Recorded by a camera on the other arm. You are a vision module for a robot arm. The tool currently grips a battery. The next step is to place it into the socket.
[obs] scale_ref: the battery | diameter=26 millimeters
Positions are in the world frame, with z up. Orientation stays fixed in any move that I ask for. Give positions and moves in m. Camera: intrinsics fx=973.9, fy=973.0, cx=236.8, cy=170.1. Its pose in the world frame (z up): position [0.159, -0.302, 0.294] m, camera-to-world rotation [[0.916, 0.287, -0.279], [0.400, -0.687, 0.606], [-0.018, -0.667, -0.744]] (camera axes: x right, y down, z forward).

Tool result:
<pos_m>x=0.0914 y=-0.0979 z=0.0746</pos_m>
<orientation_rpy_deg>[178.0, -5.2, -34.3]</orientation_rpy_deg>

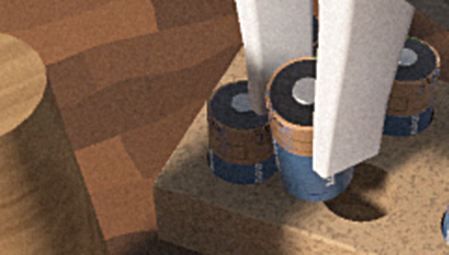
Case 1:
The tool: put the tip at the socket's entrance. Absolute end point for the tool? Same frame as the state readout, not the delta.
x=0.1059 y=-0.0914 z=0.0618
